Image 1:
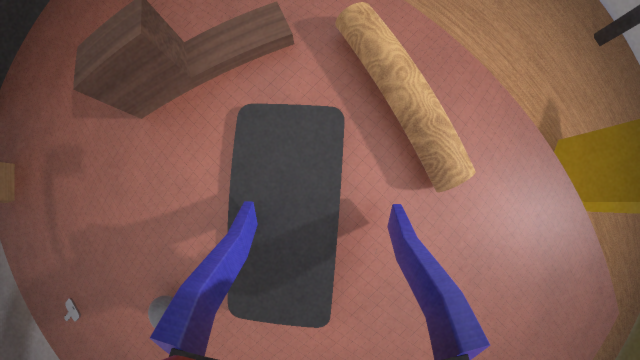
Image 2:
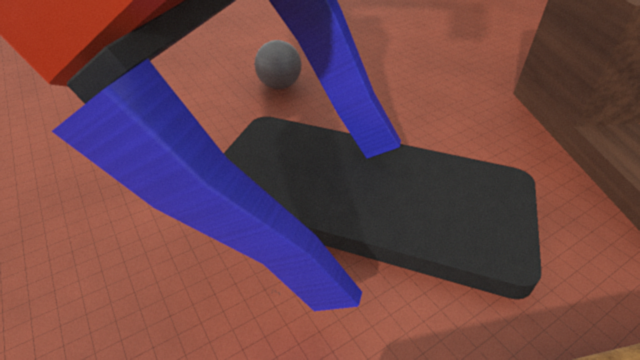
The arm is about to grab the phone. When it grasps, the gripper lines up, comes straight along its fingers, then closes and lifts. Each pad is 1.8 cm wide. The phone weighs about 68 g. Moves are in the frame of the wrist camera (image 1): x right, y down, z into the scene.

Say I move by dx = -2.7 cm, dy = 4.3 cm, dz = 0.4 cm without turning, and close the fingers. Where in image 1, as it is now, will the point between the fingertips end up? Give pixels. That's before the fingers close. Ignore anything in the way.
(279, 282)

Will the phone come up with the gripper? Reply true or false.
true
